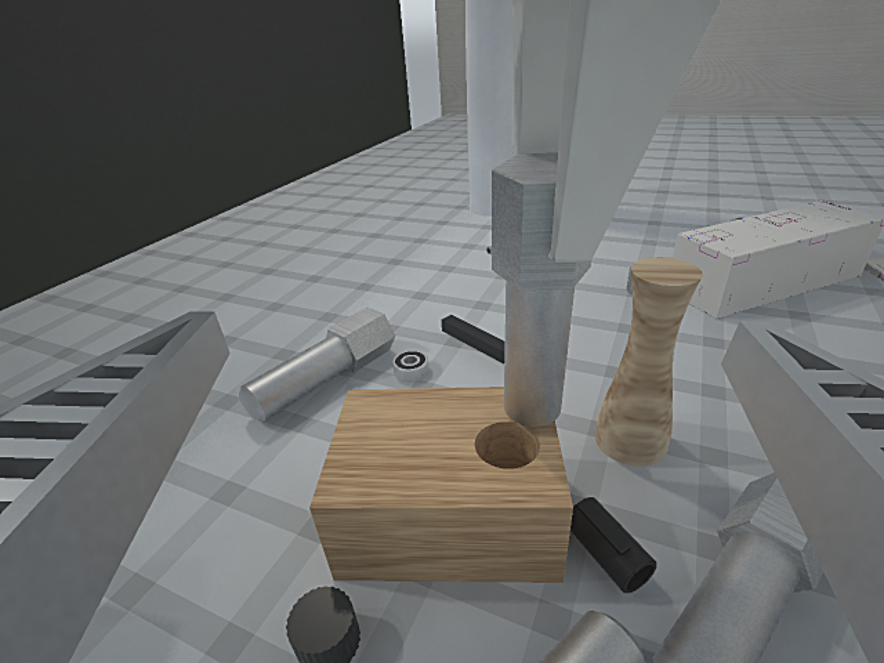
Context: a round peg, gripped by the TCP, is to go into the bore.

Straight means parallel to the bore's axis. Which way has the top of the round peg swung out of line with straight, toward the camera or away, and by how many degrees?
Toward the camera, 2°
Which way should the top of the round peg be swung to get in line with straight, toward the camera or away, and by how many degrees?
Away from the camera, 2°
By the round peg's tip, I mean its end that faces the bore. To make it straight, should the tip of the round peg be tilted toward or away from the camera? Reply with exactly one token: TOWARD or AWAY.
TOWARD
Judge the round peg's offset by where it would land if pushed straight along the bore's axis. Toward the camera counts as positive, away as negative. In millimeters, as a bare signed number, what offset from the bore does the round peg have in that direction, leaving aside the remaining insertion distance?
-16
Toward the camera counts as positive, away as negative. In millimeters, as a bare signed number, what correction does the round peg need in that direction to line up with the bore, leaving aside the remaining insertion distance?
16
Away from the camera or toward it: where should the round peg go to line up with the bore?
Toward it
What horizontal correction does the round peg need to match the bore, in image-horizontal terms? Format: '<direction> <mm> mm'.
left 8 mm
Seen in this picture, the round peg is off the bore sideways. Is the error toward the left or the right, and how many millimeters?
Toward the right, 8 mm
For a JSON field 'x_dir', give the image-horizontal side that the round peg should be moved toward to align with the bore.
left
